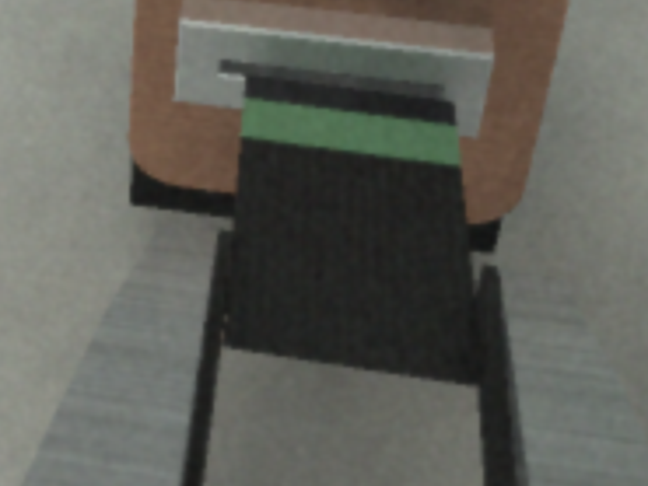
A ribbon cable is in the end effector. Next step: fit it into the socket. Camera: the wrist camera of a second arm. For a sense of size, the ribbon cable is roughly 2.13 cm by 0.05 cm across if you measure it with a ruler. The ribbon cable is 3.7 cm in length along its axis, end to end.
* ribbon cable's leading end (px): [348, 89]
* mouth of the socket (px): [328, 81]
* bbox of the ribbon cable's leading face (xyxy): [249, 74, 449, 104]
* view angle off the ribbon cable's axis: 38°
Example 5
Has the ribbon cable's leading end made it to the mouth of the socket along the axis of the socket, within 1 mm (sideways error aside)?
yes
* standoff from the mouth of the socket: 0.3 mm
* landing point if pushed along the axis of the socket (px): [348, 87]
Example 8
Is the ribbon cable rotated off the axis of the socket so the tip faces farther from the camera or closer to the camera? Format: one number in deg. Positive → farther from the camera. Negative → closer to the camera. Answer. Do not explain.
0
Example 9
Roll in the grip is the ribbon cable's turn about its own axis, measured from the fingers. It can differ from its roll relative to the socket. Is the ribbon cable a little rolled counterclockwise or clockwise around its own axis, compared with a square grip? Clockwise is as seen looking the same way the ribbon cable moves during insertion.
clockwise
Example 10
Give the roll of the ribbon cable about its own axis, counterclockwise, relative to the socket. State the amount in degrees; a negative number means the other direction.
-1
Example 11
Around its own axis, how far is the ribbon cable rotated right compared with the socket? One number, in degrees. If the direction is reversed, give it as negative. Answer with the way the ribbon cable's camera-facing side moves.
+1
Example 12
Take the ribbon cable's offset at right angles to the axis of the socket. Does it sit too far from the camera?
Yes.
